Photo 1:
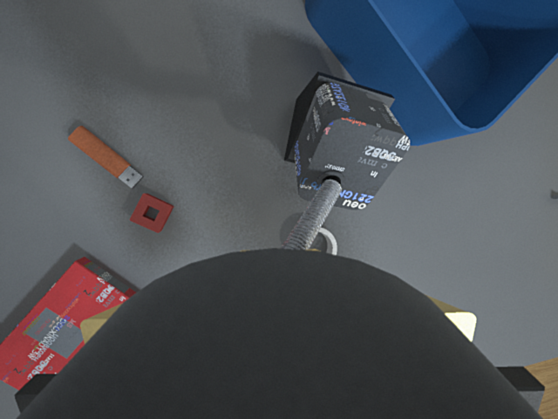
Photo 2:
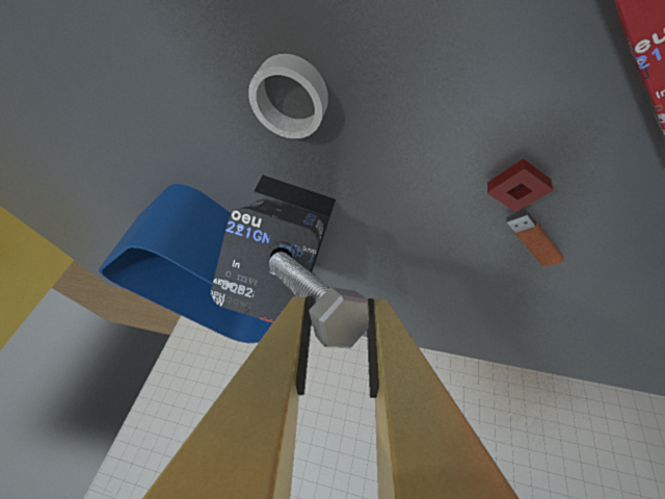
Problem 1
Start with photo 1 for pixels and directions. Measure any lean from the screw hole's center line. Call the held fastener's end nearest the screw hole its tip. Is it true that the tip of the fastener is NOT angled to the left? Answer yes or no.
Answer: yes
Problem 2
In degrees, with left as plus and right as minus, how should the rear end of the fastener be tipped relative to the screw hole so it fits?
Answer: -27°
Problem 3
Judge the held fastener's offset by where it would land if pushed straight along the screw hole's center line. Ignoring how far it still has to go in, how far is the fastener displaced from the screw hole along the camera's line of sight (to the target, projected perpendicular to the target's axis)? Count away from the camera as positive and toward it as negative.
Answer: -1.0 mm
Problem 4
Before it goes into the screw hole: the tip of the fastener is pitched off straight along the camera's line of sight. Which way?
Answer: Away from the lens
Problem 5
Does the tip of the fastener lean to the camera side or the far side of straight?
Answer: It leans to the far side, by 9°.
